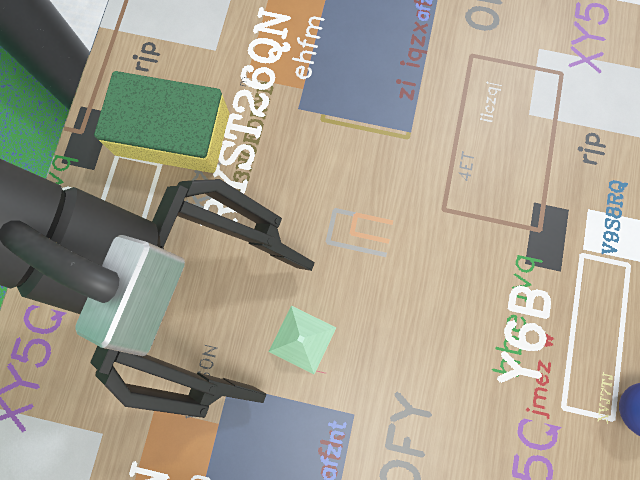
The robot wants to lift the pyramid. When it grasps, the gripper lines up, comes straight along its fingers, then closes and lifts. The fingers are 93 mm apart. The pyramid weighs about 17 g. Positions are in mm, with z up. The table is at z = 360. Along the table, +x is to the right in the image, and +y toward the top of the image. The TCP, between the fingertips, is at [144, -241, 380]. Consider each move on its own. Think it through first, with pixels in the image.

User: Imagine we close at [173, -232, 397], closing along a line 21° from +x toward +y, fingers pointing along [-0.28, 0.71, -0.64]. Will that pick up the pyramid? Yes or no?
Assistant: Open fingertips: [260, 339] and [382, 291]
Their height above the table: 37 mm
Way in: clear.
The fingers overlap it by 6 mm from their tips.
They meet a corner or a slope.
That's too steep for friction to hold.
Answer: No

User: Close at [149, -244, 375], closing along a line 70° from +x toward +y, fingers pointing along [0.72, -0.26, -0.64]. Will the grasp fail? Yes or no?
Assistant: Open fingertips: [267, 394] and [310, 275]
Their height above the table: 15 mm
Way in: clear.
The fingers overlap it by 4 mm from their tips.
They meet a corner or a slope.
That's too steep for friction to hold.
Answer: Yes

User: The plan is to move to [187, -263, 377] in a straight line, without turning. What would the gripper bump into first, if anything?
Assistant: Path of the gripper's tip: [282, 328] to [339, 359]
Height above the table: 20 mm to 17 mm
Nothing is in the way.
Answer: Nothing

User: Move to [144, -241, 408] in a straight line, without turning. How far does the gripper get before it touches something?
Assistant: Path of the gripper's tip: [282, 328] to [279, 326]
Height above the table: 20 mm to 48 mm
Nothing is in the way.
Answer: All the way

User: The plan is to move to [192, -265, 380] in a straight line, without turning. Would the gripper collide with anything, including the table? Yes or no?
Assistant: Path of the gripper's tip: [282, 328] to [346, 362]
Height above the table: 20 mm to 20 mm
Nothing is in the way.
Answer: No
